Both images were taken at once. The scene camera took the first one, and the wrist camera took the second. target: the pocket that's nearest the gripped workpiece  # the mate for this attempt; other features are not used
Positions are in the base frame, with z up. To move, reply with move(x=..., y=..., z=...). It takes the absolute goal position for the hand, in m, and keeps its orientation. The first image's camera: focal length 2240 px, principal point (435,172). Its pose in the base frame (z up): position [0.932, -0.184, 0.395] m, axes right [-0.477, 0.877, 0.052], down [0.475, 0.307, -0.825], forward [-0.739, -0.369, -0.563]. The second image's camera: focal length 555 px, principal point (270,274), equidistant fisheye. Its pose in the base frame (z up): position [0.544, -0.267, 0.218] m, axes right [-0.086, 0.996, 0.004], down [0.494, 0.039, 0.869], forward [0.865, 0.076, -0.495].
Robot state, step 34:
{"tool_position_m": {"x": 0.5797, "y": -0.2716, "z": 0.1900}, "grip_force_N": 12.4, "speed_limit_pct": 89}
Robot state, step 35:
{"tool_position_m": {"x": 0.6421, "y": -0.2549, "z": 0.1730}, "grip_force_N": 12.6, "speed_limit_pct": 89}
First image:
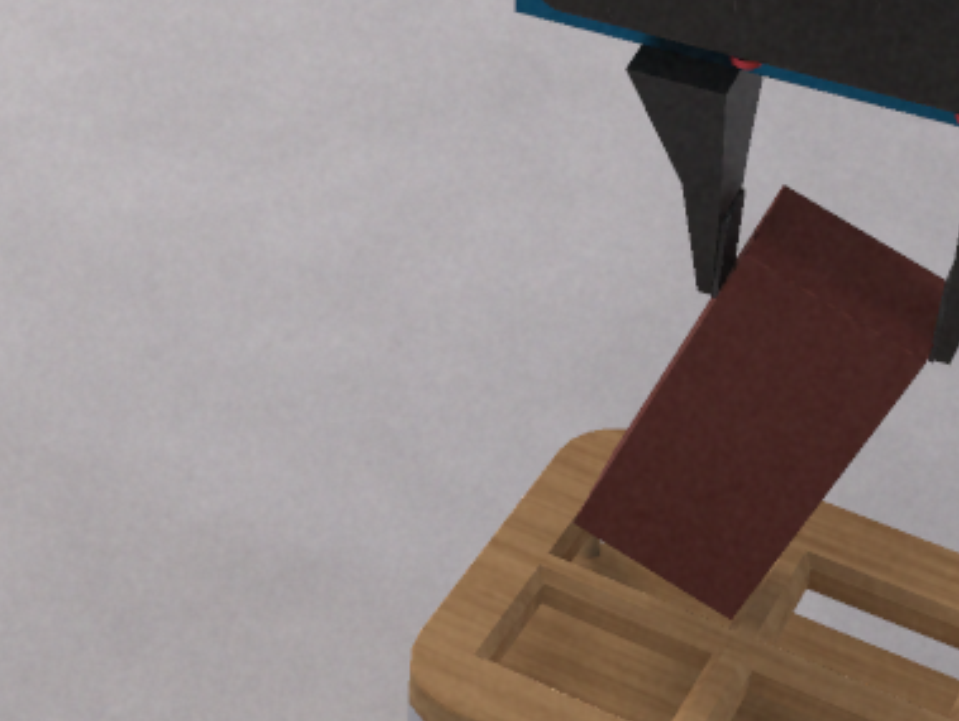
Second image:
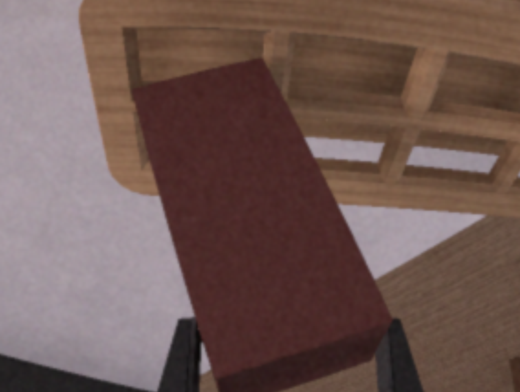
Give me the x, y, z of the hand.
{"x": 0.6421, "y": -0.2549, "z": 0.1730}
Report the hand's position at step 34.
{"x": 0.5797, "y": -0.2716, "z": 0.1900}
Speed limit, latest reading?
89%
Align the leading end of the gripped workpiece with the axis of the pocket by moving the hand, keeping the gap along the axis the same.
move(x=0.6373, y=-0.2563, z=0.1730)
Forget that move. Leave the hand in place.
move(x=0.6421, y=-0.2549, z=0.1730)
